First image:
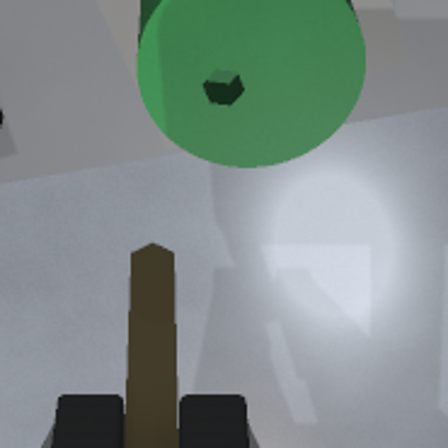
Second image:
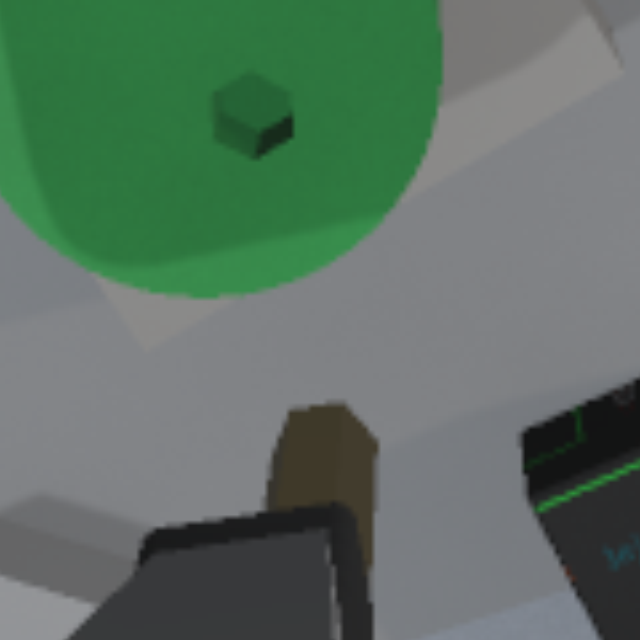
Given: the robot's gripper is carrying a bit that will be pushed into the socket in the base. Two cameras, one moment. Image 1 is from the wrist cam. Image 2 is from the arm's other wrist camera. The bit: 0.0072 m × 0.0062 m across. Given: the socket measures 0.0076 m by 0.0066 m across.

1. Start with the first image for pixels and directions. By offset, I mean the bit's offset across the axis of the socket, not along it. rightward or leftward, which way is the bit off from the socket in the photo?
leftward
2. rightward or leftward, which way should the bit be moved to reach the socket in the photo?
rightward
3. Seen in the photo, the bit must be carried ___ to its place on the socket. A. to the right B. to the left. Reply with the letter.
A
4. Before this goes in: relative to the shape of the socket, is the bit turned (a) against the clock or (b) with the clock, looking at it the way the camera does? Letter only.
b
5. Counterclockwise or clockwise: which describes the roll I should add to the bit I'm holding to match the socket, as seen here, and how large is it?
Counterclockwise, 22°.
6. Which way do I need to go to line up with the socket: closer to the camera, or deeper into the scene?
Closer to the camera.
